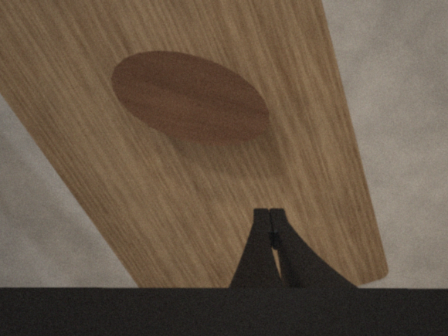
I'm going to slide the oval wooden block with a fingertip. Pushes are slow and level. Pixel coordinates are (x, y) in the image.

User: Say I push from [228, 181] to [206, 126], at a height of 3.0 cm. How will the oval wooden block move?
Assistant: It slides along with almost no turn.

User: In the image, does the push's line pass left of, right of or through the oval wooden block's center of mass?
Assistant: Through it

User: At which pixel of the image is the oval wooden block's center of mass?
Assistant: [196, 100]

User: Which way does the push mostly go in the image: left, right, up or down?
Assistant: up
